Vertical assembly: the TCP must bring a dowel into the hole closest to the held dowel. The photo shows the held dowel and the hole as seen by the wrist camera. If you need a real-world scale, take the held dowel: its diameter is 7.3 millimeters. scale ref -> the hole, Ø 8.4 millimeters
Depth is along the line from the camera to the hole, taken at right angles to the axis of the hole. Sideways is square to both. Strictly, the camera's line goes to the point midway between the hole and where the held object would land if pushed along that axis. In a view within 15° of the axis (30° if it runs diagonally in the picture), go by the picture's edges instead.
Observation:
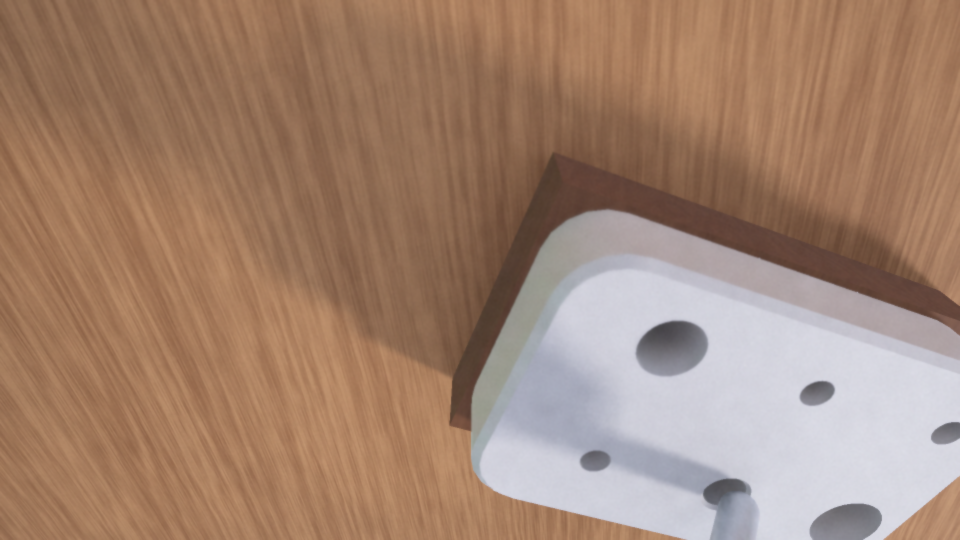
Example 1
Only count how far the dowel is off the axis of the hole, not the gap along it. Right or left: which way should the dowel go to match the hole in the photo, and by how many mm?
Left, 2.6 mm
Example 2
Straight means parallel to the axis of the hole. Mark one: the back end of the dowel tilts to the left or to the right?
left
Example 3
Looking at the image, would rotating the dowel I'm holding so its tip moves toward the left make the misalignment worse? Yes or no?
No
